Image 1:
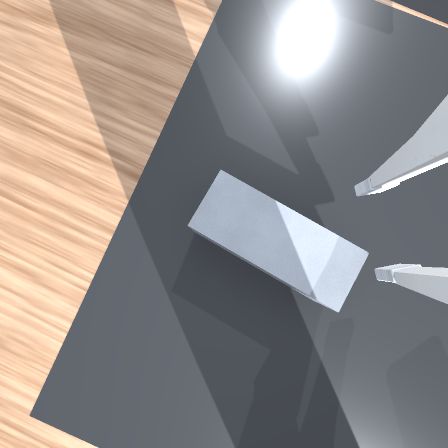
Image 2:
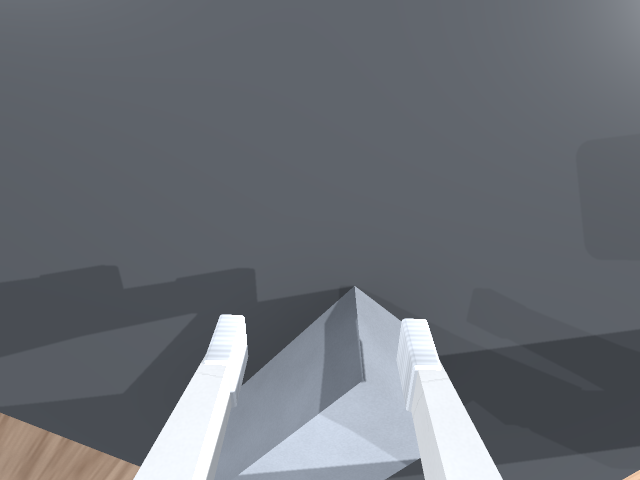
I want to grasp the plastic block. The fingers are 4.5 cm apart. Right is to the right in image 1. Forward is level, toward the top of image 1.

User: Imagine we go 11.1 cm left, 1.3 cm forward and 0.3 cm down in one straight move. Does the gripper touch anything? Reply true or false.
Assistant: true
